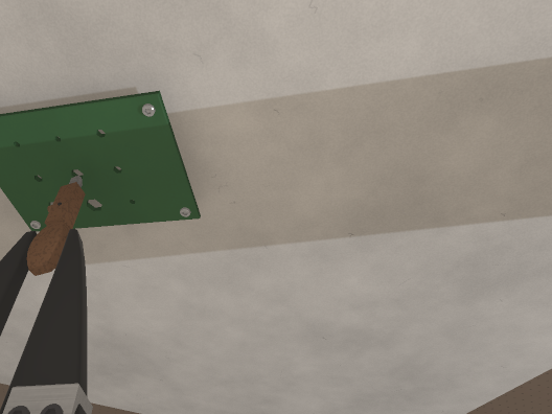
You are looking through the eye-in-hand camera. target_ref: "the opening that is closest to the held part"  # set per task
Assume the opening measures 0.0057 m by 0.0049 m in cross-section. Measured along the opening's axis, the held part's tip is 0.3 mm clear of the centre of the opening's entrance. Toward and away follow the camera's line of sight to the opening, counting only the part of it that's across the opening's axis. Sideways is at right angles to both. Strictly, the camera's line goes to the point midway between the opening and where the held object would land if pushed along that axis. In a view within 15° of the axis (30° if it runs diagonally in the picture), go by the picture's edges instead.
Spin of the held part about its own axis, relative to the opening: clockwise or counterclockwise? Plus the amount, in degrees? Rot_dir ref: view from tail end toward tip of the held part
Can't tell exactly from this view: probably between 1° counterclockwise and 30° counterclockwise. I'd look again from closer, or from another side.
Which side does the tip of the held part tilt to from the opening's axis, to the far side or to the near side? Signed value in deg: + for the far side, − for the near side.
+6
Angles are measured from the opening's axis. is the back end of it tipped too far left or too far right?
right
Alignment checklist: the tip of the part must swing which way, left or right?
right
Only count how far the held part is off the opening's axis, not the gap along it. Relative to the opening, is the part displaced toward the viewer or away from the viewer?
Away from the viewer
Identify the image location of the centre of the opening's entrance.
(77, 174)
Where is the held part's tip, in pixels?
(78, 177)
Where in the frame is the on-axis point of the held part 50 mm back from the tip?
(44, 260)
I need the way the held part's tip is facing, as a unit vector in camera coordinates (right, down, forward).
[-0.03, -0.68, 0.74]
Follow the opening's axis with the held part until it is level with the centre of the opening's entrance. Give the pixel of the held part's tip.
(78, 177)
